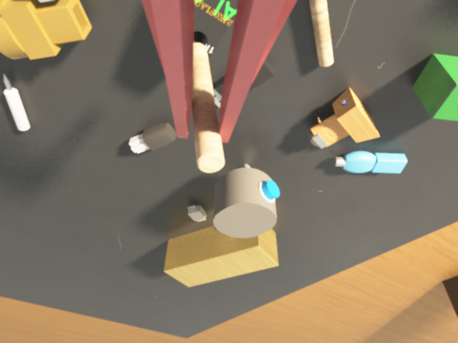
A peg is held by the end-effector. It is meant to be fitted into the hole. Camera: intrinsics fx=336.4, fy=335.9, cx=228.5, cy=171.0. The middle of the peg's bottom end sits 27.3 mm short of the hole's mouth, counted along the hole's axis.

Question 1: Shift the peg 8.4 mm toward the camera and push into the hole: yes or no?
No. That move goes the wrong way. Tilt the peg's tail end 8 deg left, pivoting on its leading end. Shift the peg 8.4 mm away from the camera. Then push it straight in.
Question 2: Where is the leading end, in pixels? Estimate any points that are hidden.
[196, 51]
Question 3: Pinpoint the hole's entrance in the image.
[198, 40]
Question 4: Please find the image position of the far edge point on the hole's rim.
[196, 48]
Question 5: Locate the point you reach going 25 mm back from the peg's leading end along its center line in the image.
[200, 81]
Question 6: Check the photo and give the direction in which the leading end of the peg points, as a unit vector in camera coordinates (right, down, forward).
[-0.12, -0.74, 0.66]
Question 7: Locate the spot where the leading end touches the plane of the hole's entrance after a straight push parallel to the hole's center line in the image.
[200, 25]
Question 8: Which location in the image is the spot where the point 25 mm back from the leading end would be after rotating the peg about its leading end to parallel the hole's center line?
[192, 81]
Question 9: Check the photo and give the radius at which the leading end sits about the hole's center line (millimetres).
8.4
